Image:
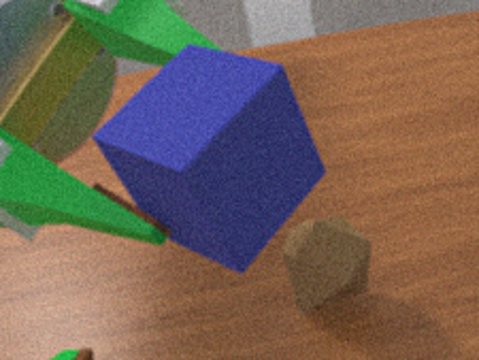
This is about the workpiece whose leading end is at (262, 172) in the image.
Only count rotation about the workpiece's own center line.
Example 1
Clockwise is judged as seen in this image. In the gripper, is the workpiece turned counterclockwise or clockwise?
Clockwise

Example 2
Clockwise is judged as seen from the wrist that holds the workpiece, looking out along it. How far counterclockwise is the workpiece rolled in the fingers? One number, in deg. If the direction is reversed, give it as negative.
15

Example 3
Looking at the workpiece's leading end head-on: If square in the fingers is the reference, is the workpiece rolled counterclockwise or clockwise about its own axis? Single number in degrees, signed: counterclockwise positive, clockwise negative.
-15
